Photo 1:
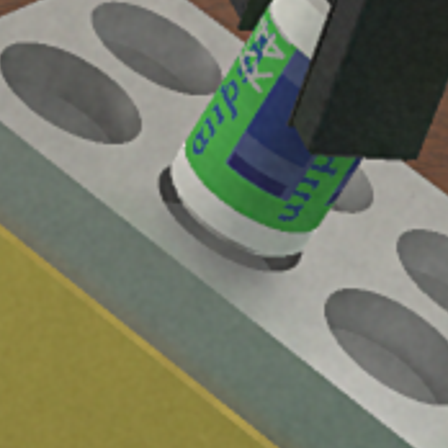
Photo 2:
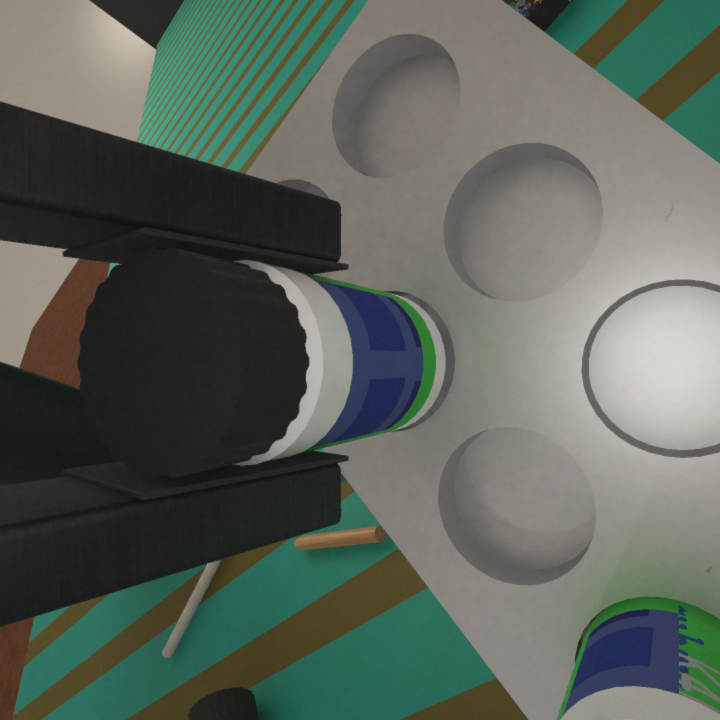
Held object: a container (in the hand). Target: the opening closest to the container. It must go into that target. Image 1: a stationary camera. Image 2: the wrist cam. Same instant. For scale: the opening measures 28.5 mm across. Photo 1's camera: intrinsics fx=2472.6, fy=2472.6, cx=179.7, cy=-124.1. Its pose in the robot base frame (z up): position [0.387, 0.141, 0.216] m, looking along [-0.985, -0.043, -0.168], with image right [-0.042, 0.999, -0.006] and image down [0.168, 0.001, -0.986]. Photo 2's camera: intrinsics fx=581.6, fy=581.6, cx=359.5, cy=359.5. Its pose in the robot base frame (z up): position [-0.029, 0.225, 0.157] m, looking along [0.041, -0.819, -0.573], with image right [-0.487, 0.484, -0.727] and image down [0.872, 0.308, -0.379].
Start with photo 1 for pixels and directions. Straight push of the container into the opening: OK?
Yes. It's lined up and straight, so push it straight in.
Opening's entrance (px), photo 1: (230, 216)
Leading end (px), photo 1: (234, 211)
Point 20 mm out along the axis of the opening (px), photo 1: (286, 127)
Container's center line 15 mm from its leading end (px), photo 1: (276, 144)
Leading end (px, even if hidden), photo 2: (384, 362)
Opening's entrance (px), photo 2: (387, 361)
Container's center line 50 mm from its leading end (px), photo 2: (208, 362)
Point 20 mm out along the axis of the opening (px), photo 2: (336, 361)
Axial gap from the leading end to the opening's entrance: 1.3 mm
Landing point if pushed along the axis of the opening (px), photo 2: (387, 362)
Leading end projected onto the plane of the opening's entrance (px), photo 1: (230, 216)
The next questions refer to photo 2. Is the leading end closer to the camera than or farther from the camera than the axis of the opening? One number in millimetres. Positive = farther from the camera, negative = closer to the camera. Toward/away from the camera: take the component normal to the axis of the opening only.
0.0
